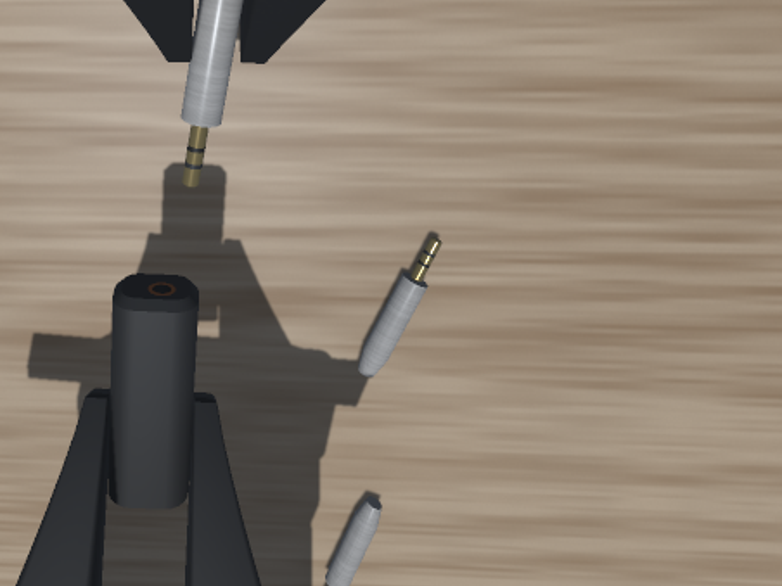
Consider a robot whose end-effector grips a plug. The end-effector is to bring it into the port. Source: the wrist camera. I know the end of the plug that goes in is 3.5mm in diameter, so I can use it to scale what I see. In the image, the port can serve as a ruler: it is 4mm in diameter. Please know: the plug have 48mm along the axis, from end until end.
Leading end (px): (190, 184)
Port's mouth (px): (161, 289)
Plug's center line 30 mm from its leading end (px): (214, 38)
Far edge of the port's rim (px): (162, 284)
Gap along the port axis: 22.8 mm
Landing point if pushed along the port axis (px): (184, 289)
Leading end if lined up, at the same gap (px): (166, 184)
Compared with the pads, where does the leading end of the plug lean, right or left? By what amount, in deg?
Left, 8°
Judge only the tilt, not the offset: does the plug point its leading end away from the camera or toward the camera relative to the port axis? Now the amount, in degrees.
Away, 7°
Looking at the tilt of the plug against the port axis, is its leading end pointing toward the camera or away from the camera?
Away
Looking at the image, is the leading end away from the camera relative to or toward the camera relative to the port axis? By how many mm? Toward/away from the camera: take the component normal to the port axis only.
Away, 0.3 mm
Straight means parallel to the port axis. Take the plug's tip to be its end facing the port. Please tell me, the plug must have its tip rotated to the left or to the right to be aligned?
To the right.
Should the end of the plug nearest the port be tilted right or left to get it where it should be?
right
